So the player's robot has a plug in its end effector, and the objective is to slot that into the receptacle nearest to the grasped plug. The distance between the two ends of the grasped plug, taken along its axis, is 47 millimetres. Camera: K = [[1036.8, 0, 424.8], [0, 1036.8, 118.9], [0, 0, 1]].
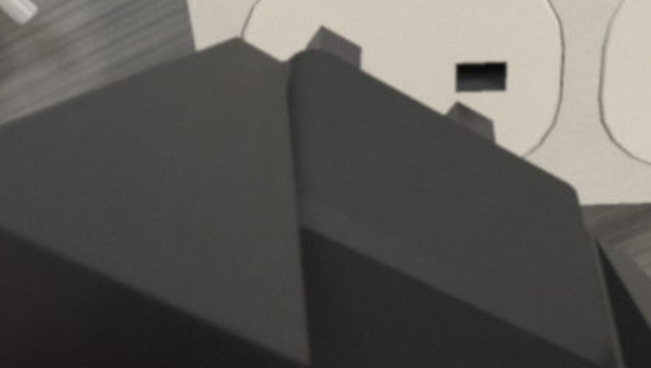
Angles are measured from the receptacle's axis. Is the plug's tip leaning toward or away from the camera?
It's leaning toward the camera.
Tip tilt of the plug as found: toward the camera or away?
As found, the tip is tilted 3° toward the camera.
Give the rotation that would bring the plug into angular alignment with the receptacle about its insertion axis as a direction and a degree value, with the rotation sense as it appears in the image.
anticlockwise 37 deg
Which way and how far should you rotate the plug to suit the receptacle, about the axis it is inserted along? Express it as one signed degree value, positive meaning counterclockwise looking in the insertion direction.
+37°
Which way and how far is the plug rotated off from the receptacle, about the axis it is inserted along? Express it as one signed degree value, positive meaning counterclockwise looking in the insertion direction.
-37°
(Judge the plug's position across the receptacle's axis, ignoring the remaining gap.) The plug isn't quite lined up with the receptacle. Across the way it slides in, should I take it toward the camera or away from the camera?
away
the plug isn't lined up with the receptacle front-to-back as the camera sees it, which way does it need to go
back, away from the camera
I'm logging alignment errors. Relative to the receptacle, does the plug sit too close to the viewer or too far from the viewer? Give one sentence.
It sits too close to the viewer.
